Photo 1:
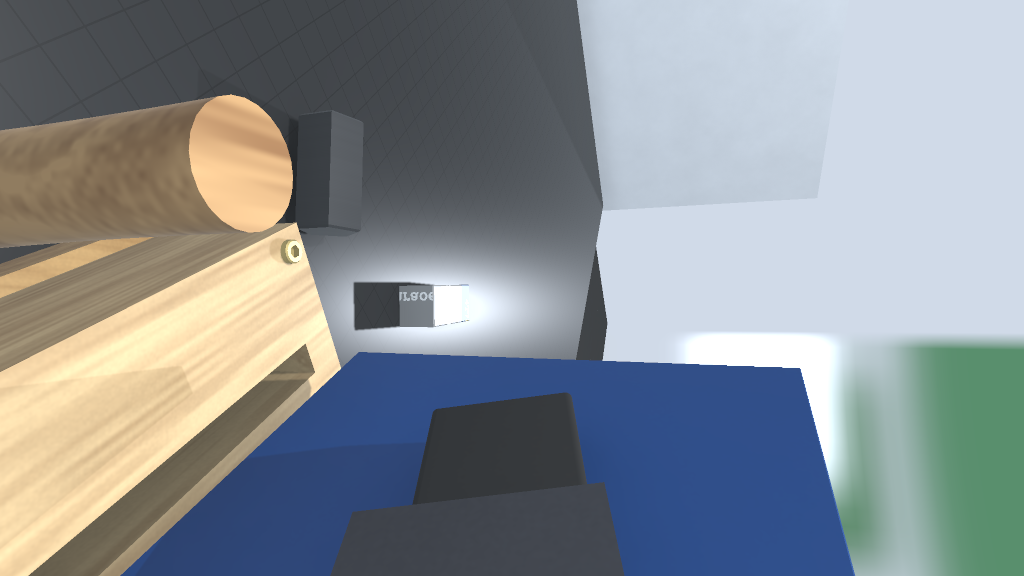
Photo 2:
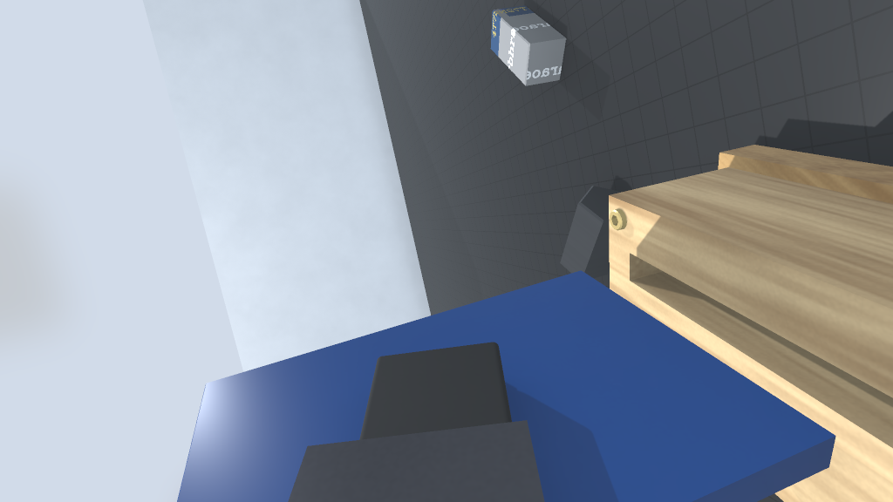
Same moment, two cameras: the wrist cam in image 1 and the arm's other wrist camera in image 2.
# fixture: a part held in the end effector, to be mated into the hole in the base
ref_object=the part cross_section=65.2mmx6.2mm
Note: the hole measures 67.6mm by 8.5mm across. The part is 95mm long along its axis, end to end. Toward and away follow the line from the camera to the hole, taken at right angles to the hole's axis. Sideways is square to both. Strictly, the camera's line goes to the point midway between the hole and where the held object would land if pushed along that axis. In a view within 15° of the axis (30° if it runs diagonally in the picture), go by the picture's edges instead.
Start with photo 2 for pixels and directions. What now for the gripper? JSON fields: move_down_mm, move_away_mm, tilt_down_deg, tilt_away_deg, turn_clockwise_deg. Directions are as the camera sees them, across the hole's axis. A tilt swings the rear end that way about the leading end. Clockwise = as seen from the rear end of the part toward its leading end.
{"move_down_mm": 0.5, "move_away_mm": 0.1, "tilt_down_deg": -2, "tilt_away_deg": 1, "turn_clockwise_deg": 0}
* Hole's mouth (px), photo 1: (209, 447)
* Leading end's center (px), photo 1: (268, 453)
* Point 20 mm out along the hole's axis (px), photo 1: (293, 455)
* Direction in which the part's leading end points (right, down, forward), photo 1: [-0.94, 0.01, 0.34]
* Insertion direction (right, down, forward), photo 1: [-0.95, 0.02, 0.31]
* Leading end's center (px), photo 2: (670, 340)
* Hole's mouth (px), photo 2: (727, 325)
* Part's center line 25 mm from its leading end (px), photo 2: (564, 378)
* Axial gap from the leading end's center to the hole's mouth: 14 mm
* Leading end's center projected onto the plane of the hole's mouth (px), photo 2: (726, 323)
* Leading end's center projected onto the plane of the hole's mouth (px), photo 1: (211, 448)
